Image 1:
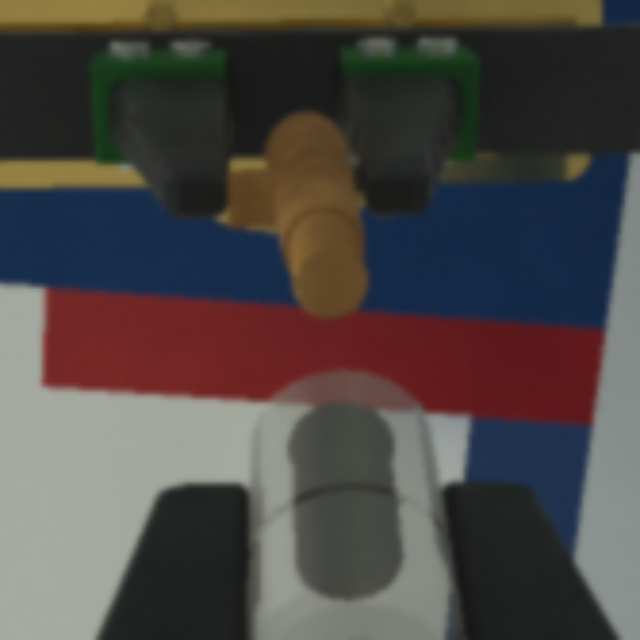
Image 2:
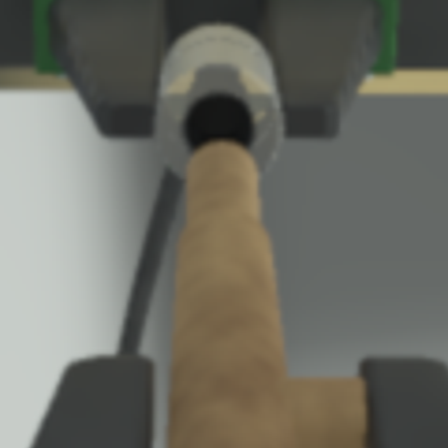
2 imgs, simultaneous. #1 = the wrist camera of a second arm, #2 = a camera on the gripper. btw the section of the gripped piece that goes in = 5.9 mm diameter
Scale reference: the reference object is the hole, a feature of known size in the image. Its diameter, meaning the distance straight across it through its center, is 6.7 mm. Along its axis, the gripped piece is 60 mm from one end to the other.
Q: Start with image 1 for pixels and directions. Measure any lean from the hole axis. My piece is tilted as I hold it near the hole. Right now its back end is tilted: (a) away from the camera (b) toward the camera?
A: a
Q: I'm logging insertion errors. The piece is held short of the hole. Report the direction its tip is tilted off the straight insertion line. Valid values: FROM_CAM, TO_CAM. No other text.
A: TO_CAM
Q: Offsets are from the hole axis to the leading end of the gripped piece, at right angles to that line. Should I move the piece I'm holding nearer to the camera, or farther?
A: I should move it farther.
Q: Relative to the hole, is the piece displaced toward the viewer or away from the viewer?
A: Toward the viewer
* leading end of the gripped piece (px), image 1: x=330, y=282
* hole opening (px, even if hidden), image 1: x=341, y=447
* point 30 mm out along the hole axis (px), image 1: x=327, y=254
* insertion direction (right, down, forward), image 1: [0.00, 0.61, -0.79]
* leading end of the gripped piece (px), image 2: x=221, y=173
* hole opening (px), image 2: x=218, y=129
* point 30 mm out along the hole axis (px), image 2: x=221, y=213
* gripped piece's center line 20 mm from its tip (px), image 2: x=225, y=299
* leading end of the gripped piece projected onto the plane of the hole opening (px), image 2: x=219, y=116
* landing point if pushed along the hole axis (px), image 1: x=341, y=432
